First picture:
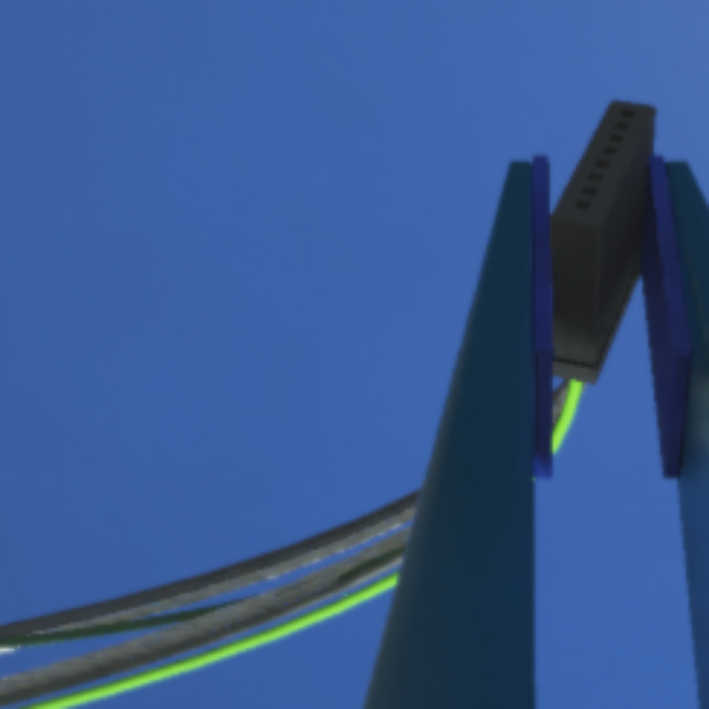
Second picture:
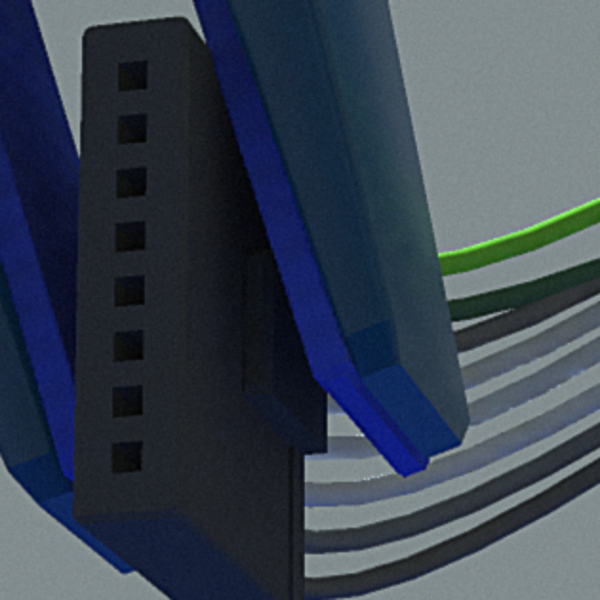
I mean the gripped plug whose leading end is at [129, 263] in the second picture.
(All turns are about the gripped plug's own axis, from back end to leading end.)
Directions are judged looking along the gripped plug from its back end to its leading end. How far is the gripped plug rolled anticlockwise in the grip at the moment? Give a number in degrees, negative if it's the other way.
17.3
